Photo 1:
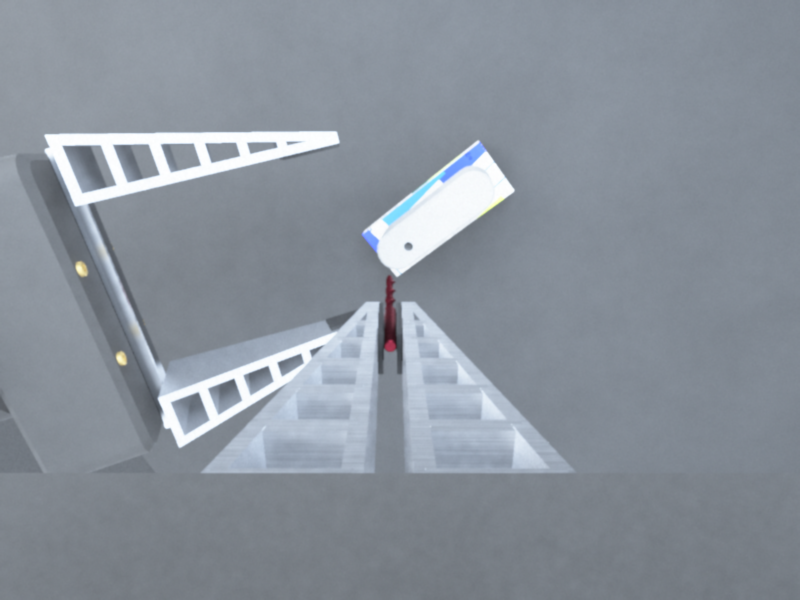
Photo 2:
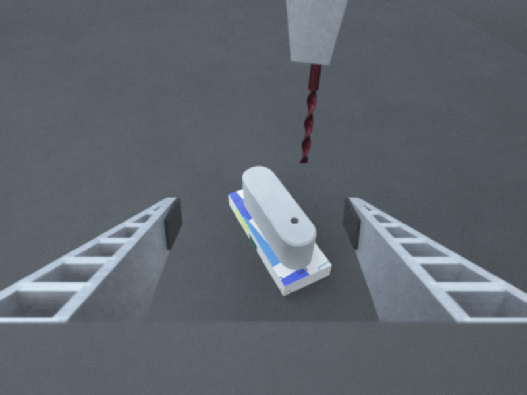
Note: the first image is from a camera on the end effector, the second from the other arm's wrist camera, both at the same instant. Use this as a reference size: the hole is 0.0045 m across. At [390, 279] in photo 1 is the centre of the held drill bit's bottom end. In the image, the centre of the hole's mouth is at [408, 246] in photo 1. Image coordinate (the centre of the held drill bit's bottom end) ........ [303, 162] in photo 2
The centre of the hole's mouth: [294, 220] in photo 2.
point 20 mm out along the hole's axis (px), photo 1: [404, 258]
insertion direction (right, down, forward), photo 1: [0.12, -0.37, 0.92]
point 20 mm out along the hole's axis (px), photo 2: [297, 193]
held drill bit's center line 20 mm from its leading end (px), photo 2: [309, 119]
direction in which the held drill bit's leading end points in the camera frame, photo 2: [-0.04, 0.77, 0.64]
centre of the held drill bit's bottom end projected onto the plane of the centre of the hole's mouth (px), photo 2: [296, 226]
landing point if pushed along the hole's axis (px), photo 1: [401, 249]
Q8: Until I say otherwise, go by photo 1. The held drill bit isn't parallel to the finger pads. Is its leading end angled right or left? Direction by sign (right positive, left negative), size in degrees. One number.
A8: 0
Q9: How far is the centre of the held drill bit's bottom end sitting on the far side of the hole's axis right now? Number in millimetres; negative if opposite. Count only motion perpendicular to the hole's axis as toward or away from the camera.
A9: 2.6
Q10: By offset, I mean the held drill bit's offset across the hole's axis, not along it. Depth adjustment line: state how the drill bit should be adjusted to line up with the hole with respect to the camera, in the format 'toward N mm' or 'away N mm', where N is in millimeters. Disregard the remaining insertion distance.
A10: toward 2.6 mm
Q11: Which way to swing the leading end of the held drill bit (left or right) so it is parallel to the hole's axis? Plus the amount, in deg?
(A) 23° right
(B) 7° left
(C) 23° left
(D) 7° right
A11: D
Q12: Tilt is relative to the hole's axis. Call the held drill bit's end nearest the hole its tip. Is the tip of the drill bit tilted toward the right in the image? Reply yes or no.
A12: no
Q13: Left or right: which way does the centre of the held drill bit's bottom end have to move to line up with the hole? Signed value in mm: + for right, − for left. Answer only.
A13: 2.7
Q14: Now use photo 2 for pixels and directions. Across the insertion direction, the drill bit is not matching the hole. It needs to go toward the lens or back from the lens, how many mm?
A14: Back from the lens, 3.5 mm.
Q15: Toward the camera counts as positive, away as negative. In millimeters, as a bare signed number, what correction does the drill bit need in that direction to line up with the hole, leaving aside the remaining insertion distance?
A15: -3.5
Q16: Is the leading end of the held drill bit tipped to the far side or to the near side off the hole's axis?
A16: near side
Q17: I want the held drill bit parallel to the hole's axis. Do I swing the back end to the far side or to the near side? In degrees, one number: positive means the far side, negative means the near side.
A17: -7
